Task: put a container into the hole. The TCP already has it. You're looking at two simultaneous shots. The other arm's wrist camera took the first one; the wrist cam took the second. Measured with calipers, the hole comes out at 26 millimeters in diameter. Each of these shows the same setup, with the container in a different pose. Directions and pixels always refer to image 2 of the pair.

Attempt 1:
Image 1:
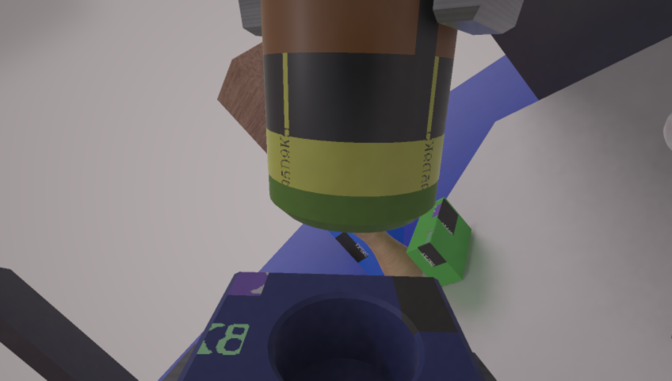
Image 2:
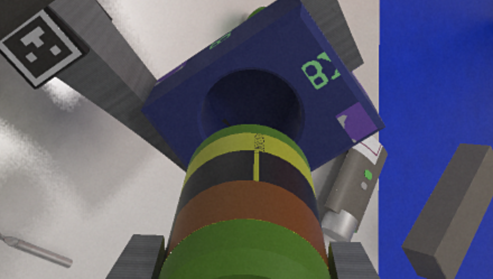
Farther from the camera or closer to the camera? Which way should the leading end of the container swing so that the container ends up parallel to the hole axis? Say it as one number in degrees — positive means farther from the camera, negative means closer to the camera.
0.0
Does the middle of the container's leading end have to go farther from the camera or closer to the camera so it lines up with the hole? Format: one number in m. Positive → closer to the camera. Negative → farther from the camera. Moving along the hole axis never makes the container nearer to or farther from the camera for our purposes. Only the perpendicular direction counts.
0.0000
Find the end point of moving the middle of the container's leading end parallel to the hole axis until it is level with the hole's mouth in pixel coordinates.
x=251, y=118

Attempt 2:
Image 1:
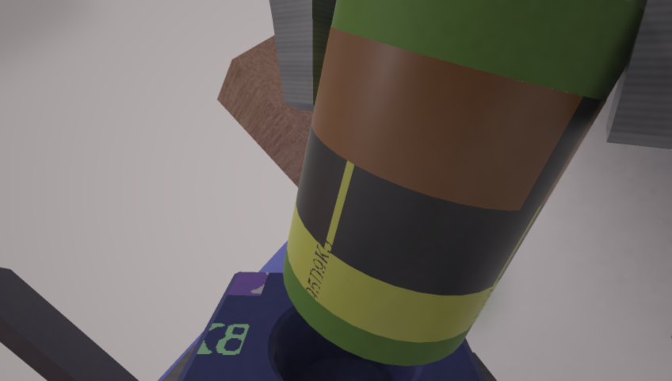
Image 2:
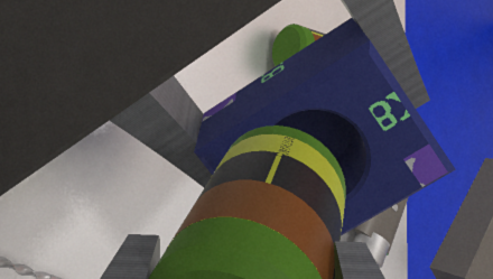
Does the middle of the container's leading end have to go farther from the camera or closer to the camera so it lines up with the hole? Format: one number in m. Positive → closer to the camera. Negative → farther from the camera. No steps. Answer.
-0.0077
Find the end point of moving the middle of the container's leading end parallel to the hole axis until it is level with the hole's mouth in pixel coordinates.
x=280, y=136

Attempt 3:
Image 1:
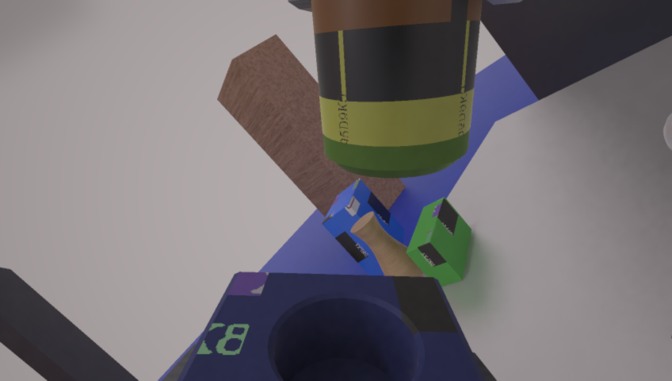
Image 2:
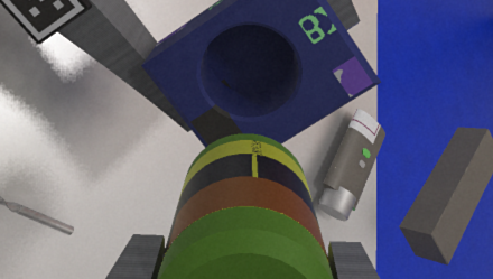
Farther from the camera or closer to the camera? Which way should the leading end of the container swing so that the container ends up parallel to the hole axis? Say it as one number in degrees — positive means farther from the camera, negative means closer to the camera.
-7.1
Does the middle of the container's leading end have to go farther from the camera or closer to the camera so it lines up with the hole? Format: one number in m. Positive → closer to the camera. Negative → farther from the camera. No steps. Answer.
+0.0134
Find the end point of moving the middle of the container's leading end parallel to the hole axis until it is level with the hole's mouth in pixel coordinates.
x=248, y=120

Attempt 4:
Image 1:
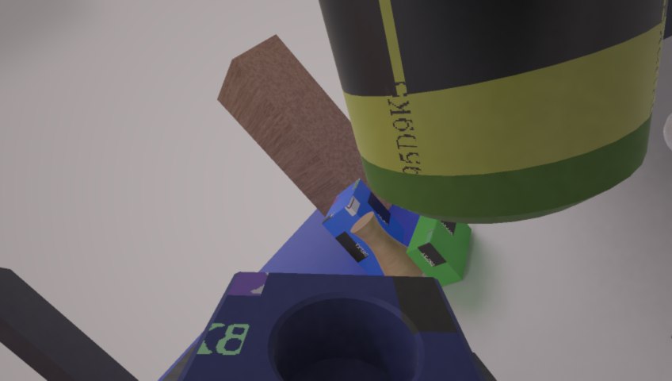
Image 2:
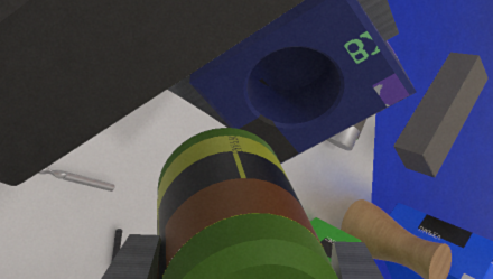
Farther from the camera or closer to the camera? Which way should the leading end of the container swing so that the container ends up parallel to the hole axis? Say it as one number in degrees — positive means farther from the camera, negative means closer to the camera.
-15.4
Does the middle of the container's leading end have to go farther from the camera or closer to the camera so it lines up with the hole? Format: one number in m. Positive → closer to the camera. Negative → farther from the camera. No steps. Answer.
-0.0052
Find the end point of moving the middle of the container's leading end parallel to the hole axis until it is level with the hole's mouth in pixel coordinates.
x=224, y=78
